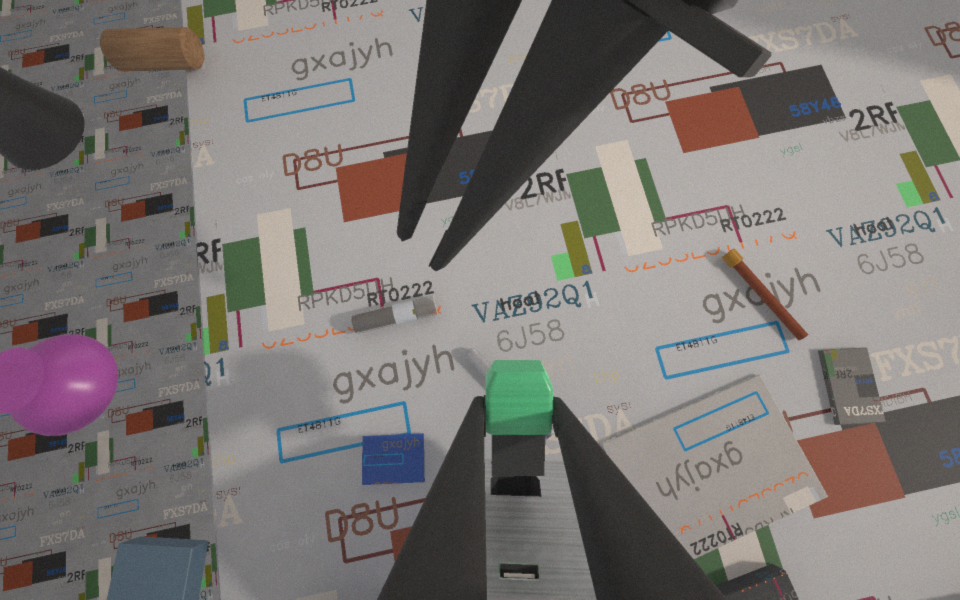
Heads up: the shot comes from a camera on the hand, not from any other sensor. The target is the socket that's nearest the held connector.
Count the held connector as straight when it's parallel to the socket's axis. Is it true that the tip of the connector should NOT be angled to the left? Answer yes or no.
no
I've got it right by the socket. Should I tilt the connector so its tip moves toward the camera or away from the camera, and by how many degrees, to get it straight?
Tip away from the camera, 12°
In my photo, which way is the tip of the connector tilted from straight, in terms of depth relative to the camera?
Toward the camera
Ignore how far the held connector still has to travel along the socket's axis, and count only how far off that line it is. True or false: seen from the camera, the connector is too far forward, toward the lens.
True
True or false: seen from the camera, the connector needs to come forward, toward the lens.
False
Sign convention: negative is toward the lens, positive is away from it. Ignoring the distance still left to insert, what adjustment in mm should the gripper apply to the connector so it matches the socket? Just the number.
3
